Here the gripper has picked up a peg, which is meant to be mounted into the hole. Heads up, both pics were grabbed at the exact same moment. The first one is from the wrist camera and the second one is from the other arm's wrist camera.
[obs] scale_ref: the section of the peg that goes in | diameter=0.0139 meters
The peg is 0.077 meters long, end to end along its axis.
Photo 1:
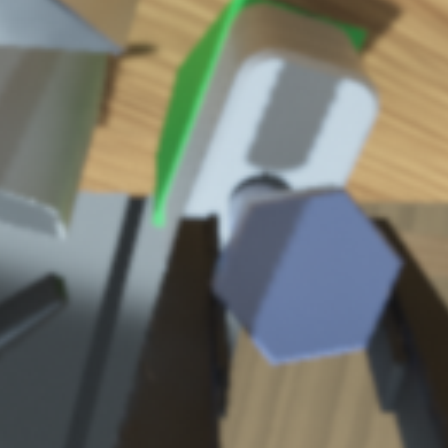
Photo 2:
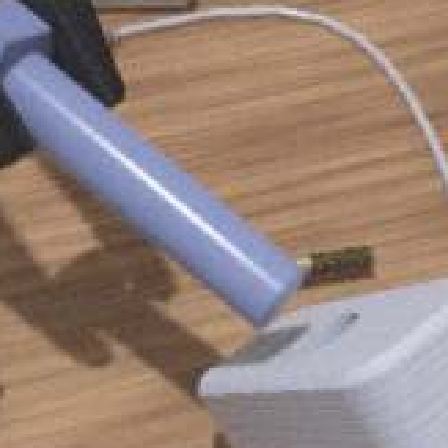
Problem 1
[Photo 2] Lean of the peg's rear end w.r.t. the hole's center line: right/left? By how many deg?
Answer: left, 20 degrees
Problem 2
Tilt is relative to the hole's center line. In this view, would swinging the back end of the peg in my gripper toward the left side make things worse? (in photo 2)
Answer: Yes
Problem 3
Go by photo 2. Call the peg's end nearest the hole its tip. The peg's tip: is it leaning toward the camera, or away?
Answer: toward
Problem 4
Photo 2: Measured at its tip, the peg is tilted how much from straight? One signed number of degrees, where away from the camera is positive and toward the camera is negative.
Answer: -19°
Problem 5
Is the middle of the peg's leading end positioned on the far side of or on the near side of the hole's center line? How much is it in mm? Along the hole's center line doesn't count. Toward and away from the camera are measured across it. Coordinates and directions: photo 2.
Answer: far side, 0.3 mm
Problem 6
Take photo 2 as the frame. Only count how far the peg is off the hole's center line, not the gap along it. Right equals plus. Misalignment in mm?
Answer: -3.0 mm
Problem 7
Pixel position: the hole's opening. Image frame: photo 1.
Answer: x=262, y=202
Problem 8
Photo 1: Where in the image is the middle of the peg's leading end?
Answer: x=258, y=216
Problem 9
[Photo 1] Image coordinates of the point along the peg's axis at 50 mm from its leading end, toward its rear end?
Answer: x=284, y=248
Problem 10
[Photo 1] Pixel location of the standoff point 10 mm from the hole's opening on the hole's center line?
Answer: x=266, y=226
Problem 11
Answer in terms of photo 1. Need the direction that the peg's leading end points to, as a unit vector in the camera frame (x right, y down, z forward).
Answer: [-0.01, 0.07, 1.00]
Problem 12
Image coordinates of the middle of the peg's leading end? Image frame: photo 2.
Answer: x=281, y=300
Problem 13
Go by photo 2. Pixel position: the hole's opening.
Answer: x=320, y=335
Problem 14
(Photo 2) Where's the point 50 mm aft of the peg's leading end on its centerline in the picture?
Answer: x=79, y=134
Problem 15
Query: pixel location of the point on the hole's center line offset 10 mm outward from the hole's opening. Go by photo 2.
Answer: x=293, y=289
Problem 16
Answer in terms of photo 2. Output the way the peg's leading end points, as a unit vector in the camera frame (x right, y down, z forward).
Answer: [0.75, 0.65, -0.13]
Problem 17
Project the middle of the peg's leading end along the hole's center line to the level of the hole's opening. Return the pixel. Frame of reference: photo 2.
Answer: x=306, y=343
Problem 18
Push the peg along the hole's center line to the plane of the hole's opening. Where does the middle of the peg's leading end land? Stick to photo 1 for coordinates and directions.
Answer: x=254, y=194
